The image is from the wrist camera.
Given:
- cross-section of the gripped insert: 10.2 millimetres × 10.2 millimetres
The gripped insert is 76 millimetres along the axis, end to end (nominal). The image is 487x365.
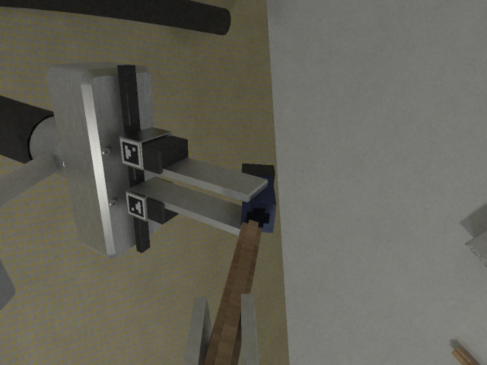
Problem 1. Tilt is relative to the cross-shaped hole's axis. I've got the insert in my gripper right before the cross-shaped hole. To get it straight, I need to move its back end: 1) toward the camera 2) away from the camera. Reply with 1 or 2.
1
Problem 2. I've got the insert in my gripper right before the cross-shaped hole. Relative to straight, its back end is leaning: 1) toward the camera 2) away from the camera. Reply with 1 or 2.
2
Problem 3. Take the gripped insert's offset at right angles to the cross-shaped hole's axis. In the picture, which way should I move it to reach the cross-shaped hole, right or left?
right
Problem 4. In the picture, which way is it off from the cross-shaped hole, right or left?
left
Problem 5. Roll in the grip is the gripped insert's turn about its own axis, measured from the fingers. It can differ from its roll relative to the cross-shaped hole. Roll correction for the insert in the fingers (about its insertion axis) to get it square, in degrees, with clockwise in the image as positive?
-21°
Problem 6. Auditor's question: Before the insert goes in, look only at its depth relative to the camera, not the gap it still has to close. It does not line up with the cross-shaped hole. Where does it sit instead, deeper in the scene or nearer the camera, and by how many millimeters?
Deeper in the scene, 5 mm
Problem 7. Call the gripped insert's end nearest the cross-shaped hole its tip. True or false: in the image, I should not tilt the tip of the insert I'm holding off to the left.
False
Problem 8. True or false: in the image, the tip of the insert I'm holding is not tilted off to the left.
True
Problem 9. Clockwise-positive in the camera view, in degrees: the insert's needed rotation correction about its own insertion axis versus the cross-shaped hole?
-13°
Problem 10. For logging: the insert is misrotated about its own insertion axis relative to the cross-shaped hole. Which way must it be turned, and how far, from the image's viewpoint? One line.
counterclockwise 13 degrees
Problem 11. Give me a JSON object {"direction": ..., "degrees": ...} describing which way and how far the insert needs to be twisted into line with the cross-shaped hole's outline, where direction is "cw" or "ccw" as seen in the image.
{"direction": "ccw", "degrees": 13}
